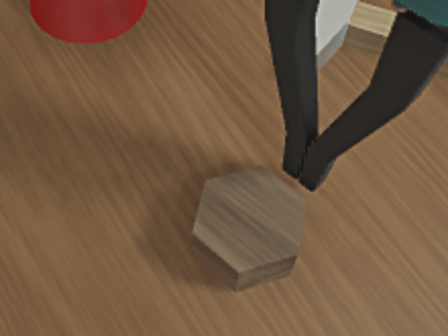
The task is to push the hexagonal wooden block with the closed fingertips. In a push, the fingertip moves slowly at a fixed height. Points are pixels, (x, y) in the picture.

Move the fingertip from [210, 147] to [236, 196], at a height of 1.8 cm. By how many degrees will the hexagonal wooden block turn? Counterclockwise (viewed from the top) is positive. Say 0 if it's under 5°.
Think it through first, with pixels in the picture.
In the picture, it goes mostly down.
The center of mass is at [248, 229]. Projected to the push's height, it's at [249, 224].
The push's line passes through the center of mass.
Pushing down, through the center of mass, slides it with almost no turn.
Answer: 0
